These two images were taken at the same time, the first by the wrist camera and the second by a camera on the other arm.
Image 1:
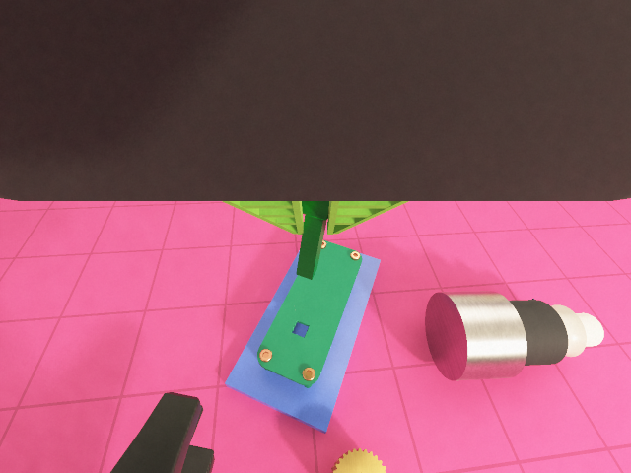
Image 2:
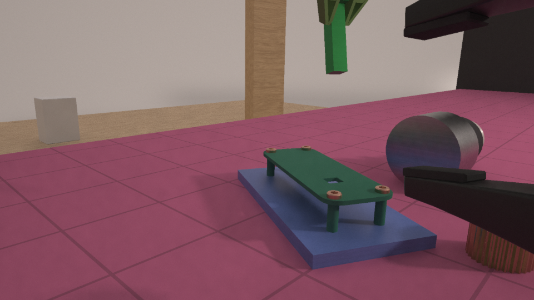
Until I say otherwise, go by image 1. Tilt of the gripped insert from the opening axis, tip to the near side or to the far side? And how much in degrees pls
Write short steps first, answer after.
If it were straight, the gripped insert would be seen about 34° from end-on
It's seen about 47° from end-on
Its top leans 47 - 34 = 13° to the far side, so its tip points to the near side
Answer: 13 deg to the near side
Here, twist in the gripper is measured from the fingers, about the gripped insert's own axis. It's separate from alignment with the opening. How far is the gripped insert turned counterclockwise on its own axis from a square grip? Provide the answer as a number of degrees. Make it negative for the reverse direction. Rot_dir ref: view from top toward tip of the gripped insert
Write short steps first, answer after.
Across its tip, its midline runs from [299, 269] to [314, 274]
Square in the fingers, that would run from [298, 271] to [314, 272]
So it's rolled about 19° clockwise
Answer: -19
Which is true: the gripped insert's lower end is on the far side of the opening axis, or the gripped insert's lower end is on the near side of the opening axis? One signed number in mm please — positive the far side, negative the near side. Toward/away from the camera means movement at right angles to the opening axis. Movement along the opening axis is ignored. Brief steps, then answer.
Image 1: tip at [306, 272], opening at [300, 328]
Image 2: tip at [336, 72], opening at [333, 180]
Let g be the gap along the axis, d the offset away from image 1's camera, and s the offset to the right in image 1
s ≈ 2.1 mm
In image 1 it looks 24.1 mm out along the axis: 0.4 g + 0.92 d - 0.01 s = 24.1
In image 2 it looks 50.3 mm out along the axis: 0.95 g + 0.19 d + 0.24 s = 50.3
Solving: g = 51.7 mm, d = 3.8 mm
Answer: 3.8
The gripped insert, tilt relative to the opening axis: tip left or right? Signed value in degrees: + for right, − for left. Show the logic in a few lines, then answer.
Tip at [306, 272]
30 mm back along its center line: [316, 215]
If it were straight, that would be at [308, 225]
The difference has a component of 7.8 px right
At about 2.66 px/mm, that's 7.8 / 2.66 = 2.9 mm
Its top leans asin(2.9 / 30) = 6° that way, so its tip points left
Answer: -6
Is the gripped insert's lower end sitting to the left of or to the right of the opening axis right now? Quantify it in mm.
2.1 mm right
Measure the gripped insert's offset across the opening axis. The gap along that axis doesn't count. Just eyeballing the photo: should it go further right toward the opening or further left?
It should go further left.
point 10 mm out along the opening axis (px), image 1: [300, 321]
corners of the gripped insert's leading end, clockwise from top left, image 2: [325, 74], [333, 71], [347, 71], [339, 74]
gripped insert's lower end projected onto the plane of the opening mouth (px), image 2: [330, 177]
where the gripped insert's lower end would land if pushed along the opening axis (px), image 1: [304, 322]
